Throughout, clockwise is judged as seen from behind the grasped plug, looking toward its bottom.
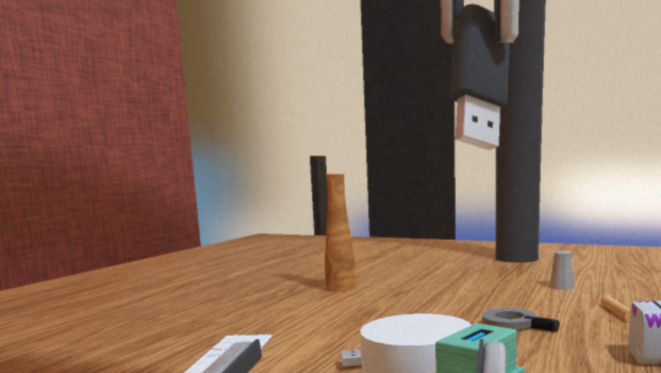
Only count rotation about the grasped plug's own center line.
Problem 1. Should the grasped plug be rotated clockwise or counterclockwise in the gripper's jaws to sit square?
Counterclockwise

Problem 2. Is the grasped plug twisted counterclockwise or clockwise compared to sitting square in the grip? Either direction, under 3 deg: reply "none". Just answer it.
Clockwise
